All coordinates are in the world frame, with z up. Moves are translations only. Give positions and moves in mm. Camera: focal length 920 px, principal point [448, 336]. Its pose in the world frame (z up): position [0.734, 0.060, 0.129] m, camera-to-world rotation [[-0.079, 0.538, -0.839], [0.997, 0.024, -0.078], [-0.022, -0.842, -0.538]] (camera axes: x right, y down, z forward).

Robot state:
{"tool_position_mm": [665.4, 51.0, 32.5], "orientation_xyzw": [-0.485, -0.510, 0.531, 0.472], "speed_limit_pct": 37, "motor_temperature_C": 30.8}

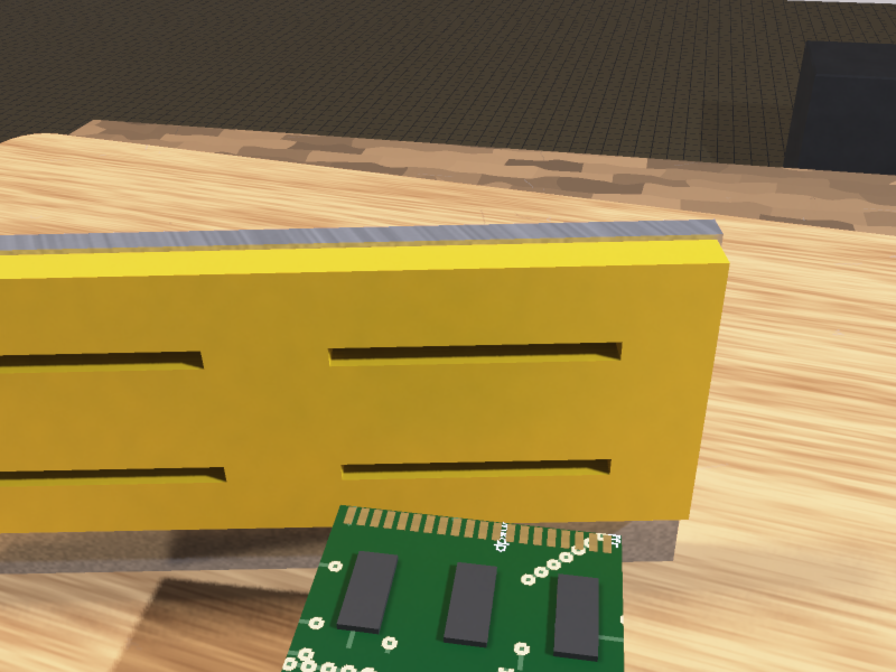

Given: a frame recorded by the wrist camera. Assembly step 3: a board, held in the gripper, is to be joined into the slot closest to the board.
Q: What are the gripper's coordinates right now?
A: [665.4, 51.0, 32.5]

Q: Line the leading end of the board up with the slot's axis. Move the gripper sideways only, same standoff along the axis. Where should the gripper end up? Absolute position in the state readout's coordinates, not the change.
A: [665.4, 51.0, 31.1]
